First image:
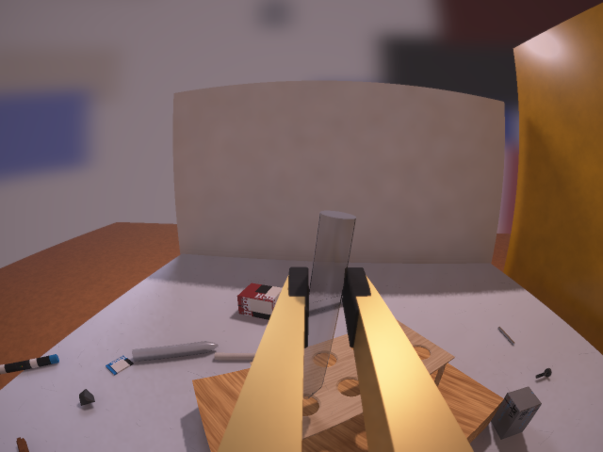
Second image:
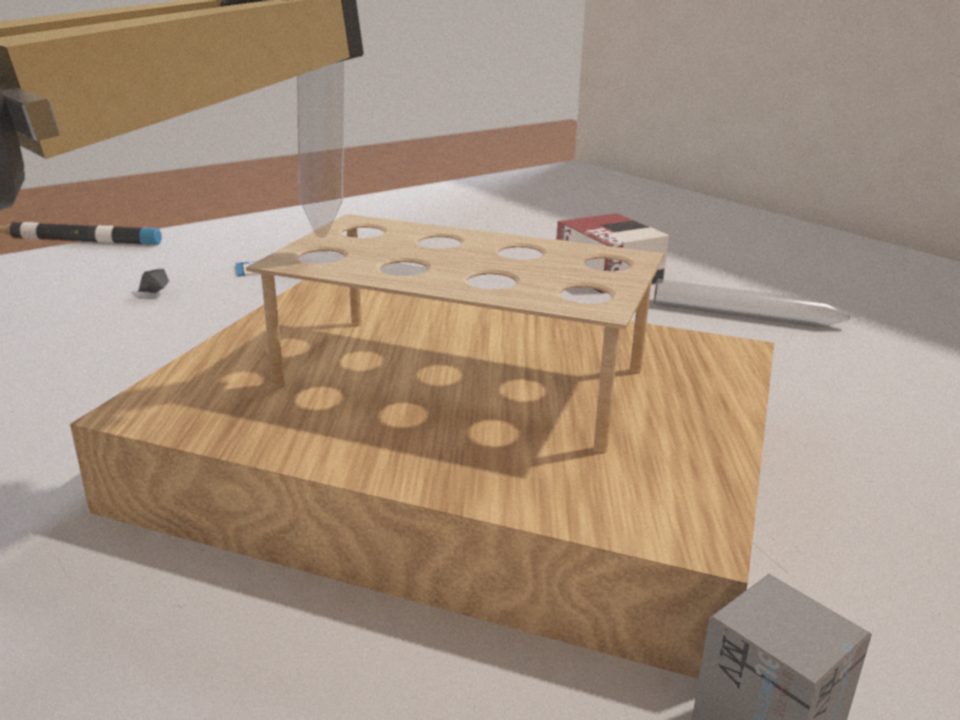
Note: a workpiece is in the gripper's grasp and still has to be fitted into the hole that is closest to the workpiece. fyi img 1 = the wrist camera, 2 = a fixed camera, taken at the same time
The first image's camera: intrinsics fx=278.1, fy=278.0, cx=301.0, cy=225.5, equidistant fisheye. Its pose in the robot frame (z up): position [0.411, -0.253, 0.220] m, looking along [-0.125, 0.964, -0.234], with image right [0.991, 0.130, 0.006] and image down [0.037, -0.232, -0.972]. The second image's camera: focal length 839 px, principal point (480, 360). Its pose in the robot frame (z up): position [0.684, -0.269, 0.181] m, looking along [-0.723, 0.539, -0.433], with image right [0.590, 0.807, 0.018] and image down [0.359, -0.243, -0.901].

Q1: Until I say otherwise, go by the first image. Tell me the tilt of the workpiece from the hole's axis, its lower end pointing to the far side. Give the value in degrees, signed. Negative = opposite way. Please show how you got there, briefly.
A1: Lower end at (306, 397)
50 mm back along its center line: (318, 335)
If it were straight, that would be at (307, 334)
The difference has a component of 0.0 px to the near side
At about 1.11 px/mm, that's 0.0 / 1.11 = 0.0 mm
Its back end leans asin(0.0 / 50) = 0° that way
So: 0
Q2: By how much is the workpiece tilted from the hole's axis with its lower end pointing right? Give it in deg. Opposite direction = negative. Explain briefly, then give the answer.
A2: Lower end at (306, 397)
50 mm back along its center line: (318, 335)
If it were straight, that would be at (307, 334)
The difference has a component of 10.6 px right
At about 1.94 px/mm, that's 10.6 / 1.94 = 5.5 mm
Its back end leans asin(5.5 / 50) = 6° that way, so its lower end points left
So: -6
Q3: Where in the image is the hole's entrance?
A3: (305, 404)
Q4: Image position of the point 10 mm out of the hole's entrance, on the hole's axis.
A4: (305, 395)
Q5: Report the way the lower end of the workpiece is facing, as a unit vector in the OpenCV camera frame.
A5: [-0.12, 0.96, 0.24]
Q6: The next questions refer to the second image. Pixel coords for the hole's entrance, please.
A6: (321, 254)
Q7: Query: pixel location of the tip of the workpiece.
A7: (321, 235)
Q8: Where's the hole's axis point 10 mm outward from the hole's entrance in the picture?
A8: (319, 229)
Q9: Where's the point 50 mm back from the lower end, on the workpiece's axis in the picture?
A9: (320, 103)
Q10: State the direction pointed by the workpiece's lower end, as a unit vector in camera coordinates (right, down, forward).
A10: [-0.09, 0.86, 0.50]
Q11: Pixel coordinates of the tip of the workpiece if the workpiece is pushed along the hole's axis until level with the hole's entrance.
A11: (322, 255)
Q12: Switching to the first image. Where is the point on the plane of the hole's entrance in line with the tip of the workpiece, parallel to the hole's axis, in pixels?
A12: (306, 404)
